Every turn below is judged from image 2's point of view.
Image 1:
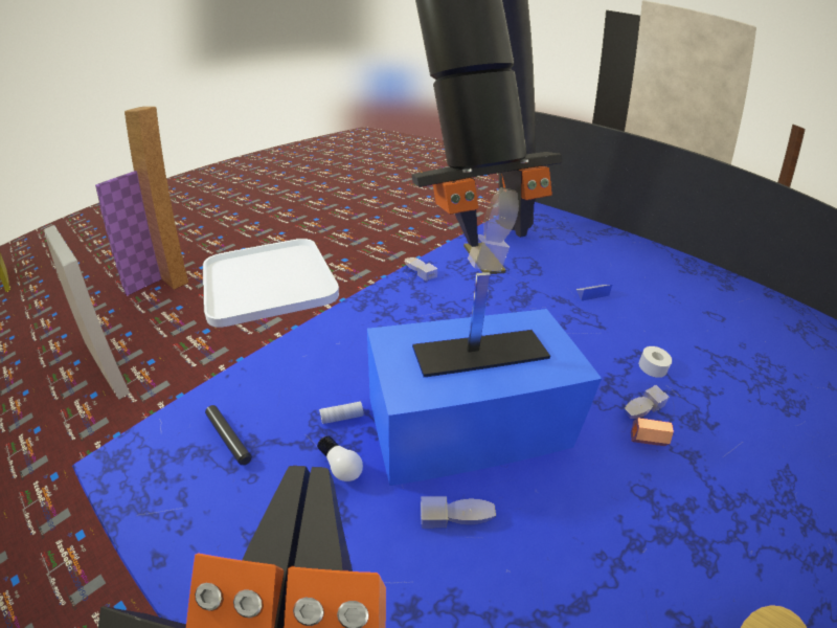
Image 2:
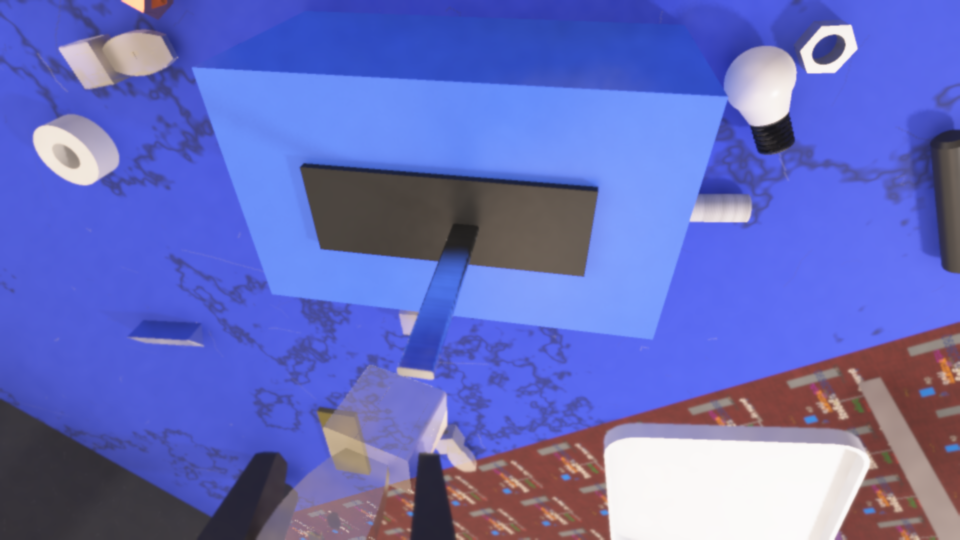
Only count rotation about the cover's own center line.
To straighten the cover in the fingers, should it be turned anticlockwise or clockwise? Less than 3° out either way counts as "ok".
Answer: ok
